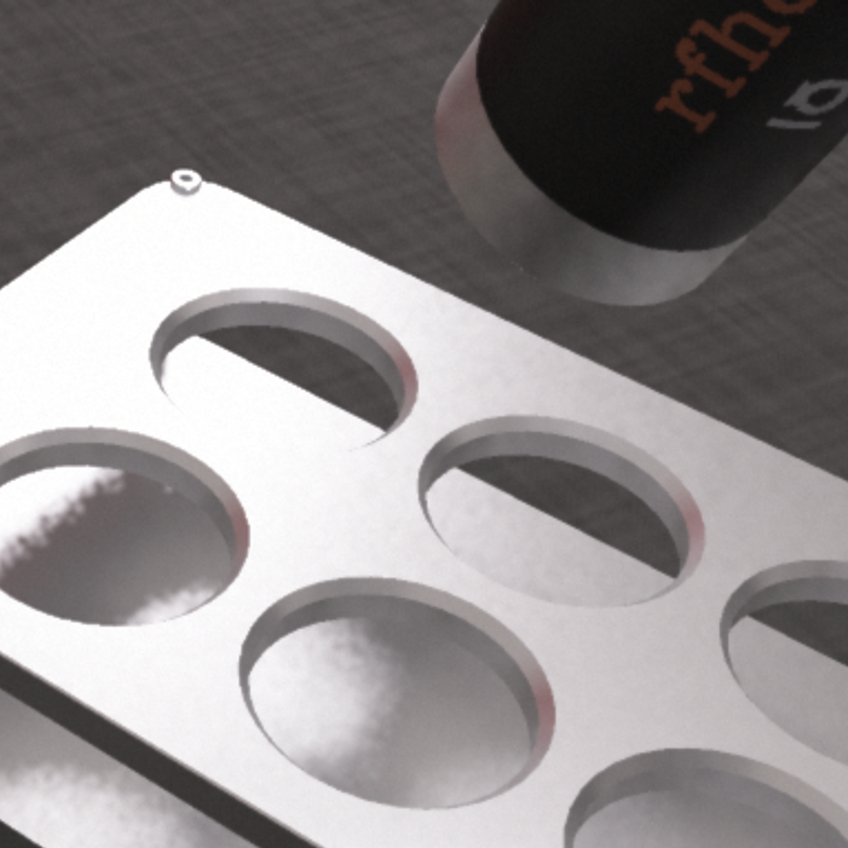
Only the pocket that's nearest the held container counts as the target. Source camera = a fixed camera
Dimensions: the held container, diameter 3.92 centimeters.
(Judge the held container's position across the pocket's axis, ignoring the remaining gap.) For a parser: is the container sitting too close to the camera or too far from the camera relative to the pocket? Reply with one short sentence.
It is too far from the camera.
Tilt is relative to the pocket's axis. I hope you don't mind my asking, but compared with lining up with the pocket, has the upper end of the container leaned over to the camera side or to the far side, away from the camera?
Camera side
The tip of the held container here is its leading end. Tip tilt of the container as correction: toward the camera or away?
As correction, the tip should be tilted 14° toward the camera.
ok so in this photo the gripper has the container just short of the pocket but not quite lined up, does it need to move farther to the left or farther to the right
farther to the left
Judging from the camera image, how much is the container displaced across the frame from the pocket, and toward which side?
3 mm toward the right
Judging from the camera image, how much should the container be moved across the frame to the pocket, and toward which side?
3 mm toward the left
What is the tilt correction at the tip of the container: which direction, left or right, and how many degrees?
Right, 17°
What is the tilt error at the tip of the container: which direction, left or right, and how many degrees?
Left, 17°
